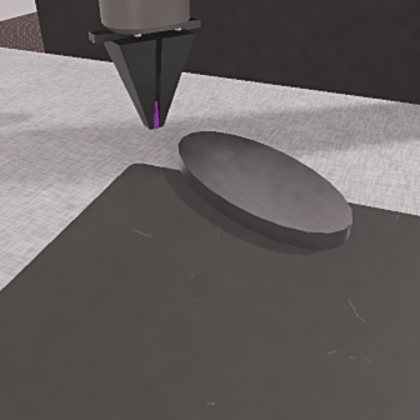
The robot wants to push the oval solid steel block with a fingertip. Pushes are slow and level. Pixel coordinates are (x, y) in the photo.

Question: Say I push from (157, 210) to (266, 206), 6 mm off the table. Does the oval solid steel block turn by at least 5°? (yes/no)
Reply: yes
